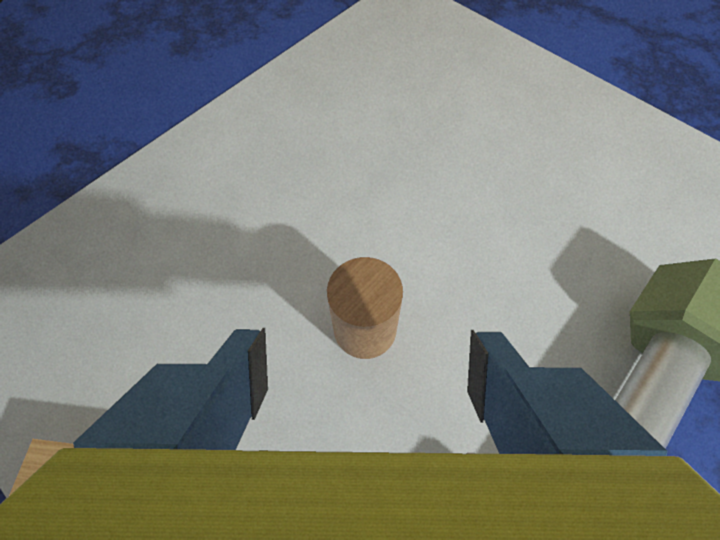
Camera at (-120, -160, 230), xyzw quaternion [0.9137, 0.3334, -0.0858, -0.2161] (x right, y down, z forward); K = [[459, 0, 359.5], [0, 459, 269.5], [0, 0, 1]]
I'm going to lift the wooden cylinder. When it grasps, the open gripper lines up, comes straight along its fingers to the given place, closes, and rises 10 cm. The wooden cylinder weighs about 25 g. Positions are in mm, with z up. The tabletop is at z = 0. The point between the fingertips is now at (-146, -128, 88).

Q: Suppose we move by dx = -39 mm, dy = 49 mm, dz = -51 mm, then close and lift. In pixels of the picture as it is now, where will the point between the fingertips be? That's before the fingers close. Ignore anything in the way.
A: (370, 259)

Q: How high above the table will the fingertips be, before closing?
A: 37 mm

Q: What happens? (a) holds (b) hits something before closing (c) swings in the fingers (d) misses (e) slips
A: a

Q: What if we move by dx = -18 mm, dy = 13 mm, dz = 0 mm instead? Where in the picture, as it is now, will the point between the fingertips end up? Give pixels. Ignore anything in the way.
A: (351, 298)

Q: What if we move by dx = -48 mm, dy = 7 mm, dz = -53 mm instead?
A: (295, 314)
